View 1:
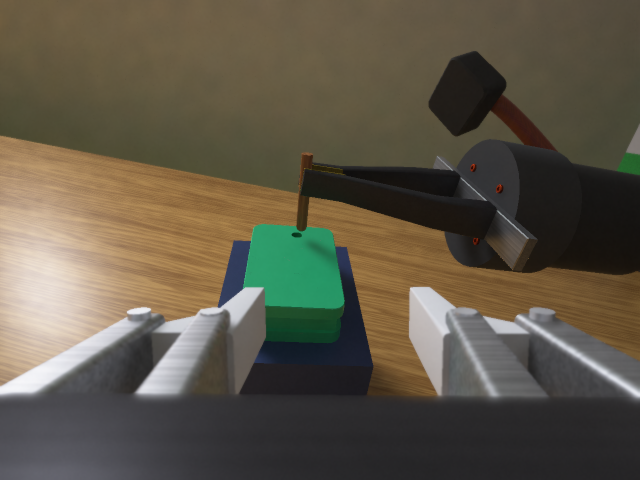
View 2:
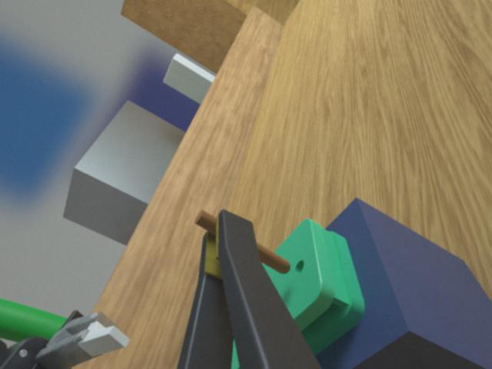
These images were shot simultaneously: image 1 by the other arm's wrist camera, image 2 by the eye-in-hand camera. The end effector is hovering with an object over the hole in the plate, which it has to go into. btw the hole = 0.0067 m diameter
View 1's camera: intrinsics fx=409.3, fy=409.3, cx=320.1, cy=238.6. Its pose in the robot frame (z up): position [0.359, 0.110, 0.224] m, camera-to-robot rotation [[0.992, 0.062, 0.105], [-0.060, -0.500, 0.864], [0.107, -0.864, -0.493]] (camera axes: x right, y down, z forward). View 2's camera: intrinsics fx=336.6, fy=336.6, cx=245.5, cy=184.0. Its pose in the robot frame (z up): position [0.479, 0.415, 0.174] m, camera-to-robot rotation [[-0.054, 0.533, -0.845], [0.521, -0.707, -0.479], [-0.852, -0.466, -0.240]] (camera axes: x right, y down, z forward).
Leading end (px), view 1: (301, 230)
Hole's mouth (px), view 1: (296, 234)
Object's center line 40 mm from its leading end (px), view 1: (306, 166)
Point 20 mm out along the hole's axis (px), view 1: (299, 205)
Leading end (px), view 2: (288, 269)
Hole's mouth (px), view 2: (299, 267)
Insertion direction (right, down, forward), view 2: [0.85, 0.47, 0.24]
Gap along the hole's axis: 4.3 mm
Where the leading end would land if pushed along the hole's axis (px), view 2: (296, 273)
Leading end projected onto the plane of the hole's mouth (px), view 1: (300, 237)
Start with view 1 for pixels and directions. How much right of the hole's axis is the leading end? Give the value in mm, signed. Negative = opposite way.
2.4
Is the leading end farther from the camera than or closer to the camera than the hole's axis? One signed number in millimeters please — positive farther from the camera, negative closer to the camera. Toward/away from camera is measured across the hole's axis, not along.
-2.2
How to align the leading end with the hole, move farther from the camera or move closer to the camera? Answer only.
Farther
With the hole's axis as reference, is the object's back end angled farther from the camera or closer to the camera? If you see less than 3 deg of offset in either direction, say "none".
Farther
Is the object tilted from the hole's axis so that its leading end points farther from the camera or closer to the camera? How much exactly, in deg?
Closer, 5 deg
